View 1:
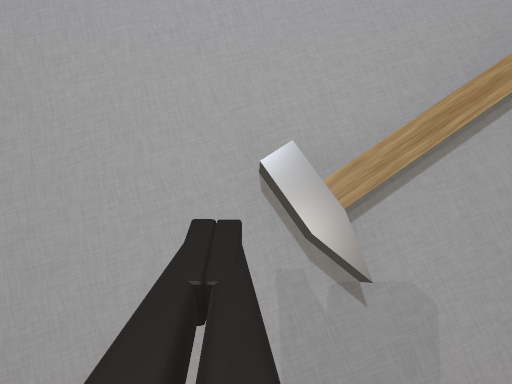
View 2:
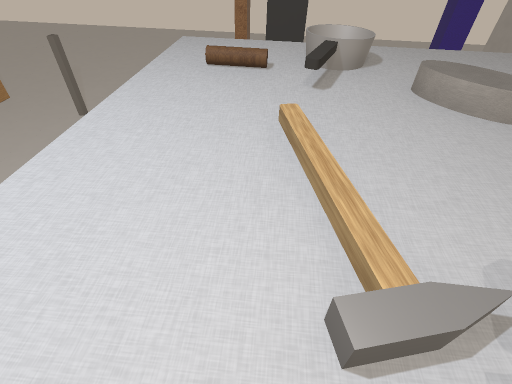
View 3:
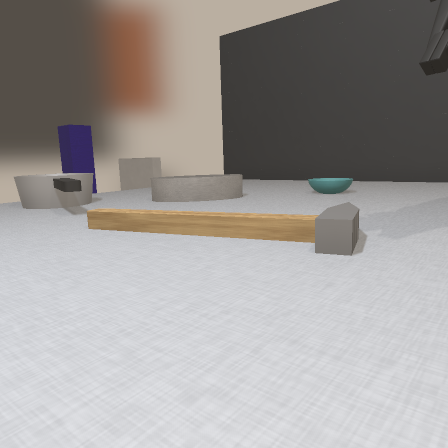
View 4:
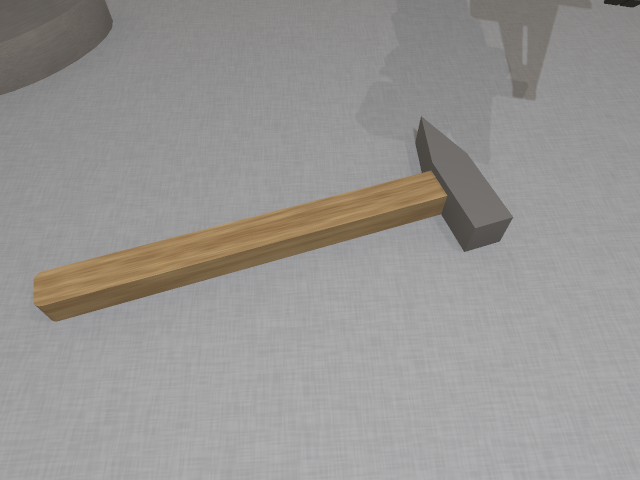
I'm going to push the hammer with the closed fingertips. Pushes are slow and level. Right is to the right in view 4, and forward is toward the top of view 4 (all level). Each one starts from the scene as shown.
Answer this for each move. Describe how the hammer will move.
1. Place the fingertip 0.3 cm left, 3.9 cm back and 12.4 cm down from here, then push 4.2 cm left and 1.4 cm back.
It slides, and turns clockwise by about 15° (seen from above).
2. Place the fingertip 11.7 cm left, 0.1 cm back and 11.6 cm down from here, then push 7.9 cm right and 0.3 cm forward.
It slides, and turns clockwise by about 40° (seen from above).
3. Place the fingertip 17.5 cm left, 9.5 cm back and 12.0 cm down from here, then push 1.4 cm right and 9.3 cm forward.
It slides, and turns clockwise by about 40° (seen from above).
